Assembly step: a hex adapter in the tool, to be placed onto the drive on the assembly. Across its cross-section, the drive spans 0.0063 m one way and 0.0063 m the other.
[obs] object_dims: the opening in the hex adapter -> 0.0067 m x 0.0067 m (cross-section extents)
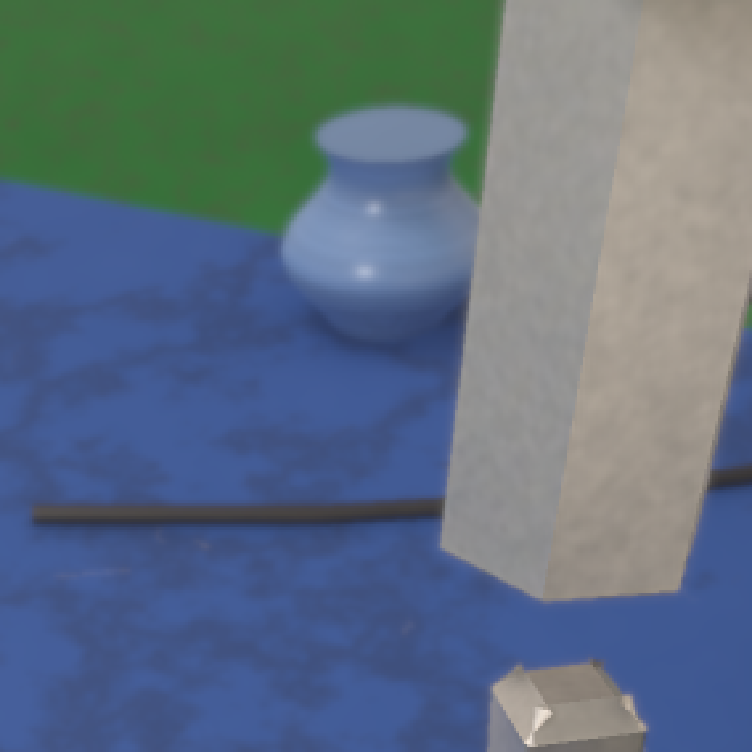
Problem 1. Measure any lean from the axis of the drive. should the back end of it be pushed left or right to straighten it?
left
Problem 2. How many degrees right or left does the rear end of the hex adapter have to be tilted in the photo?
4° left.
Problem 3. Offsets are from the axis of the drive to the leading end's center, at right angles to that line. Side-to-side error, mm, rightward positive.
-0.7 mm
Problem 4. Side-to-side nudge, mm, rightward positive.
0.7 mm
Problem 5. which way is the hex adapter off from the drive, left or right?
left
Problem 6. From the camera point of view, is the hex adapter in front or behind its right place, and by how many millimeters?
Behind, 3.5 mm
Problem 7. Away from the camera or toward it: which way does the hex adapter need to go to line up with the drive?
toward
